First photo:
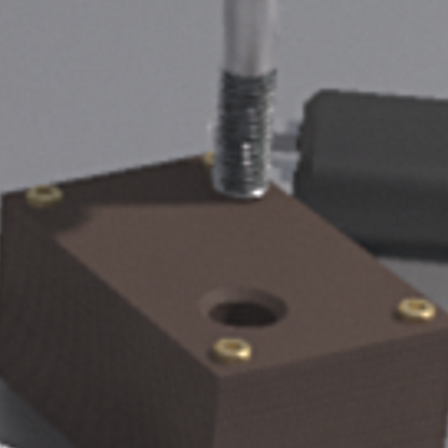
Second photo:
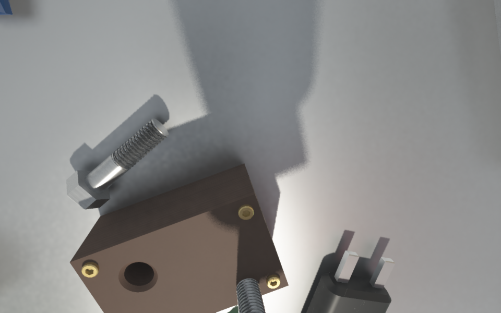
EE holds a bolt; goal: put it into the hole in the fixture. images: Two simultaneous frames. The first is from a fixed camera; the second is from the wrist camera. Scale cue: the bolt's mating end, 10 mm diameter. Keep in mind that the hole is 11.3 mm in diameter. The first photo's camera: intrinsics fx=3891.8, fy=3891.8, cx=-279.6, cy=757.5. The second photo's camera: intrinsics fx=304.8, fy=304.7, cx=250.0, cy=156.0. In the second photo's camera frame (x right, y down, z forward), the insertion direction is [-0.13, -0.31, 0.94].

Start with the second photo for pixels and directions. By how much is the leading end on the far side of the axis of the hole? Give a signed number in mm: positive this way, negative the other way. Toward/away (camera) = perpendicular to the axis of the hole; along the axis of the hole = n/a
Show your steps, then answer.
The second photo: leading end at [247, 287], hole at [138, 276]
The first photo: leading end at [240, 186], hole at [243, 307]
Let g be the gap along the axis, d the offset away from the second photo's camera, and s the offset to the right in the second photo
s ≈ 43.3 mm
In the second photo it looks -4.0 mm out along the axis: 0.65 g + 0.74 d - 0.19 s = -4.0
In the first photo it looks -2.7 mm across the axis (right is positive): 0.99 d - 0.17 s = -2.7
Solving: g = 1.1 mm, d = 4.7 mm
So: 4.7

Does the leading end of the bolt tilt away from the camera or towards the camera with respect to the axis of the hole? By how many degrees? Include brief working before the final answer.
If it were straight, the bolt would be seen about 42° from end-on
It's seen about 40° from end-on
Its back end leans 42 - 40 = 2° towards the camera, so its leading end points away from the camera
So: 2° away

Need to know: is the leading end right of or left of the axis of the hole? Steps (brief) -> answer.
Leading end at [247, 287], hole at [138, 276]
Gap along the axis ≈ 1.2 mm
Pushed straight in, it lands at [247, 285]
Its miss has a component of 109.7 px right
Scale that way ≈ 2.53 px/mm
Offset = 109.7 / 2.53 = 43.4 mm
So: Right
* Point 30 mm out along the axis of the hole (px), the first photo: [260, 138]
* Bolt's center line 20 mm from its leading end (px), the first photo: [247, 79]
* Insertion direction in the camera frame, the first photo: [-0.02, 0.83, 0.56]
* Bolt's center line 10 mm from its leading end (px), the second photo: [250, 305]
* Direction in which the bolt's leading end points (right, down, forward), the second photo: [-0.12, -0.28, 0.95]
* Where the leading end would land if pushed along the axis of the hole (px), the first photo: [239, 192]

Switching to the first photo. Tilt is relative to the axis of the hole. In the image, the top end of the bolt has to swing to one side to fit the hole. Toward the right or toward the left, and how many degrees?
Toward the right, 2°
